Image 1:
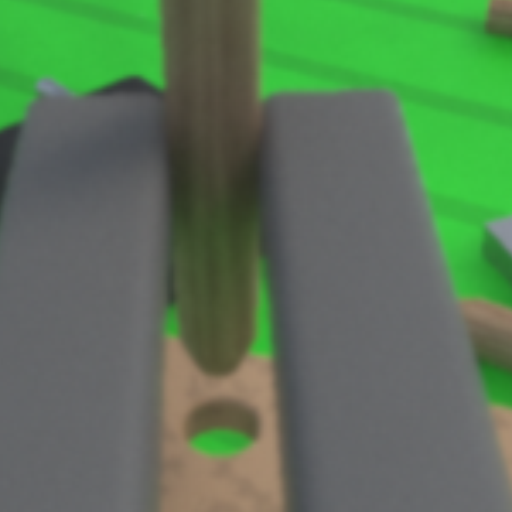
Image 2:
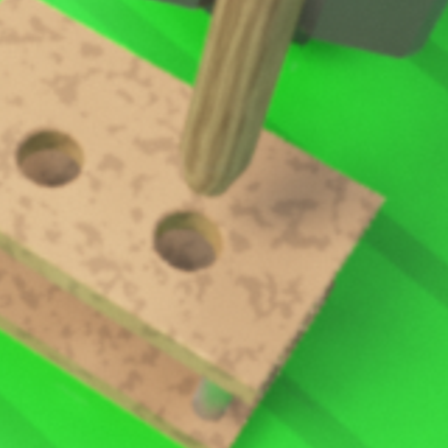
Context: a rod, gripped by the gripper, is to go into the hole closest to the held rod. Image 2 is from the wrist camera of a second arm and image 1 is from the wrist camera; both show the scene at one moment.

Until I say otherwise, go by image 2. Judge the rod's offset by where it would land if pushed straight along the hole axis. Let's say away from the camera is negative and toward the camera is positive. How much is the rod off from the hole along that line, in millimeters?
-1.6 mm

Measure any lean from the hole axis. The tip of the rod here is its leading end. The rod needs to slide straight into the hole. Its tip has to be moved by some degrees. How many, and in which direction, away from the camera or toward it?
12 degrees, away from the camera.

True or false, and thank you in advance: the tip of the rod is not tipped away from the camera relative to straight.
True

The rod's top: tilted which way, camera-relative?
Away from the camera.
